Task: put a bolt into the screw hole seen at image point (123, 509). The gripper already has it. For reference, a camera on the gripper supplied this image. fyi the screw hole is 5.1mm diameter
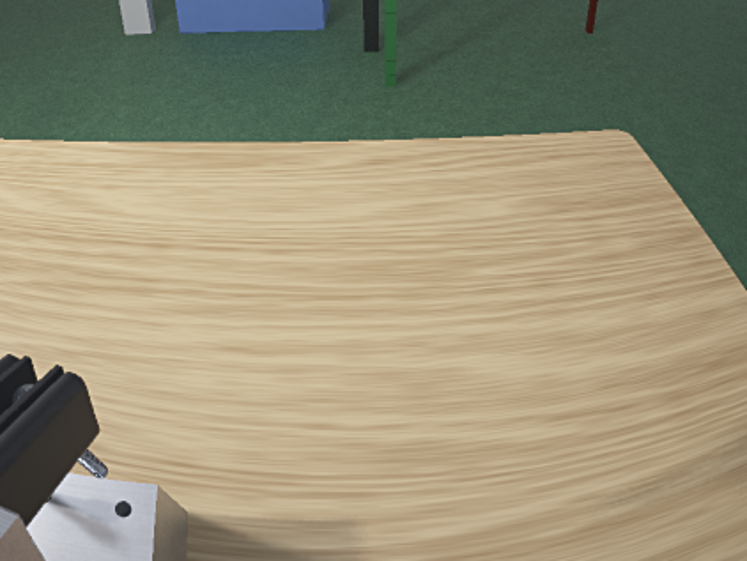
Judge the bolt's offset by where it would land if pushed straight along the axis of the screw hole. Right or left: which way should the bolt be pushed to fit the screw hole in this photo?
It should be pushed to the left.
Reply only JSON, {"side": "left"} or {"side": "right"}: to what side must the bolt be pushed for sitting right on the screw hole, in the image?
{"side": "left"}
